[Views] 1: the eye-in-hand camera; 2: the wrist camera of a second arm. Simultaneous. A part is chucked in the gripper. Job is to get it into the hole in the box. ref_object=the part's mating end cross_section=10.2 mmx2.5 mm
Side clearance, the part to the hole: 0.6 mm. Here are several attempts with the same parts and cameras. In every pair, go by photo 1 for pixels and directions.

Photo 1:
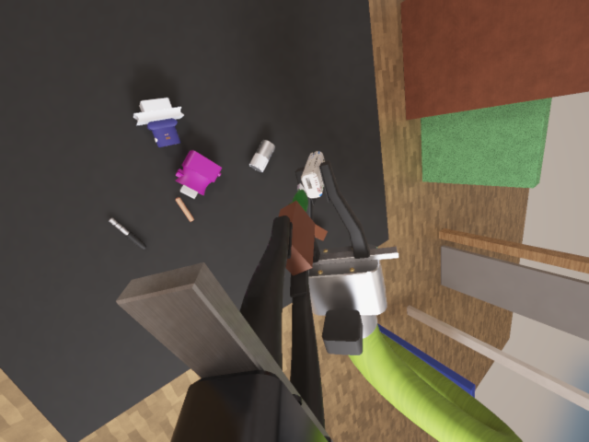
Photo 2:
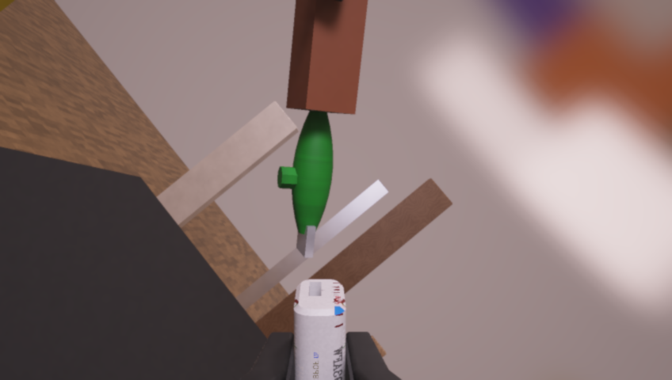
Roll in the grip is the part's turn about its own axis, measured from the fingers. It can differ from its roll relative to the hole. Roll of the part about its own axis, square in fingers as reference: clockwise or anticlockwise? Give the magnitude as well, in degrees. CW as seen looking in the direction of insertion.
Anticlockwise, 17.7°
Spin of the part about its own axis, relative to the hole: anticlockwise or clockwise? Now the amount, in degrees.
Anticlockwise, 17.1°
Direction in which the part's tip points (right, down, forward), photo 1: [0.10, -0.58, 0.81]

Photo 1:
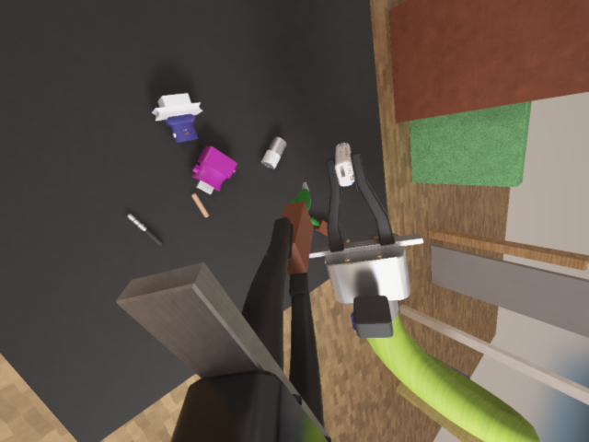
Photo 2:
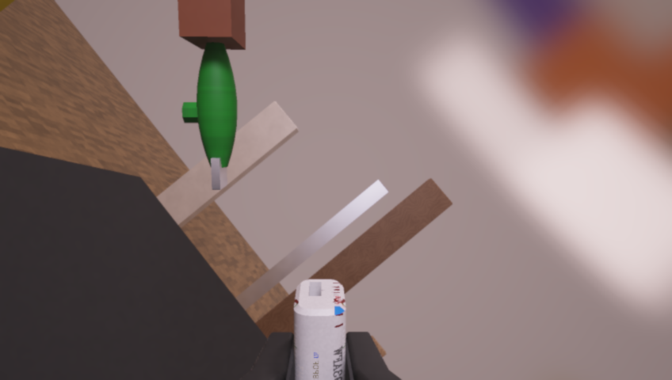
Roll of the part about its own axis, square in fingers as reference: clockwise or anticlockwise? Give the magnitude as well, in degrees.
0.0°
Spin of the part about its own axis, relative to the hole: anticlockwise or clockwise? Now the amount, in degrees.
0.0°
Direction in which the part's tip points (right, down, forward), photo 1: [0.15, -0.59, 0.79]
